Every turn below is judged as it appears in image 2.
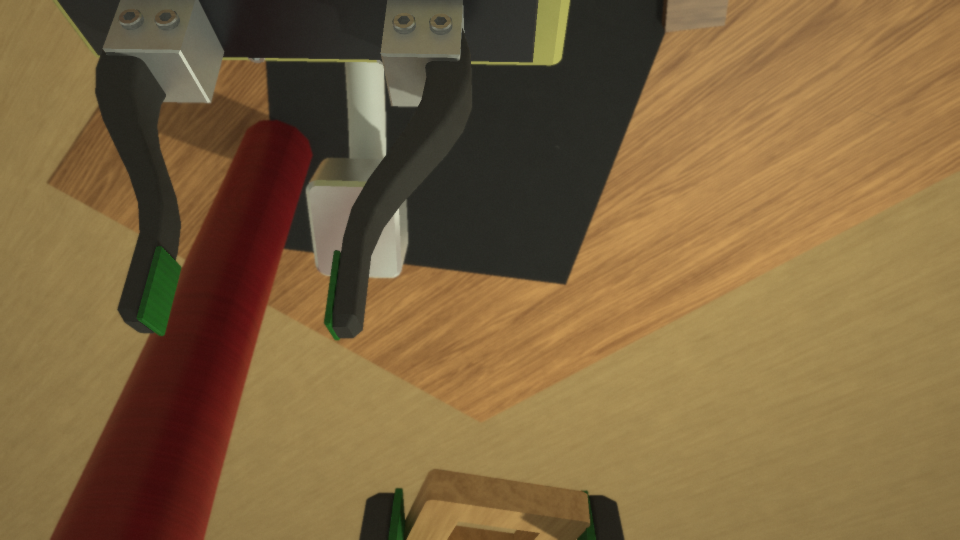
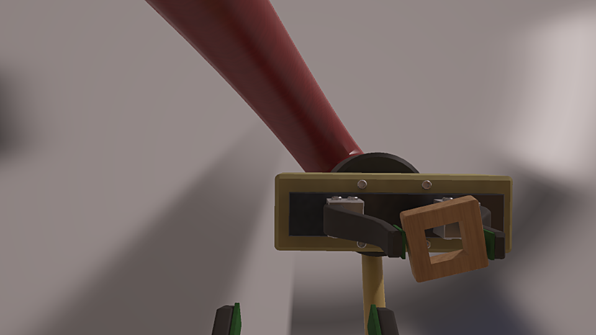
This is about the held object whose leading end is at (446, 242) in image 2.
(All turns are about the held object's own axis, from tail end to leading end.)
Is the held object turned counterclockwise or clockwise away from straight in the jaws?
Counterclockwise
